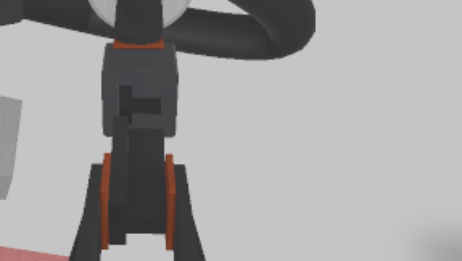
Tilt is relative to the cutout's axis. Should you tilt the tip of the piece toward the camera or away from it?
away

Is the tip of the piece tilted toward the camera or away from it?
toward

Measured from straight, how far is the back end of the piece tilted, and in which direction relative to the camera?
8°, away from the camera

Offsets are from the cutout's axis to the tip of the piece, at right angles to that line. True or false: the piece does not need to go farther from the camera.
False

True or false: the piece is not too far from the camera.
True

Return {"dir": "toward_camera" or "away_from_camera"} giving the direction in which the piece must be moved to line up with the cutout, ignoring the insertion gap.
{"dir": "away_from_camera"}
